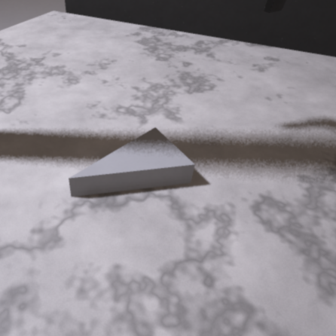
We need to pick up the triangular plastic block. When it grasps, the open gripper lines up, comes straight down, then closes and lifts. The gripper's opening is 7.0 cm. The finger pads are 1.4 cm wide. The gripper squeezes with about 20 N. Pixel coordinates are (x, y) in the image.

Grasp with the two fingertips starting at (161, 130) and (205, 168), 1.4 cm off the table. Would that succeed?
No.
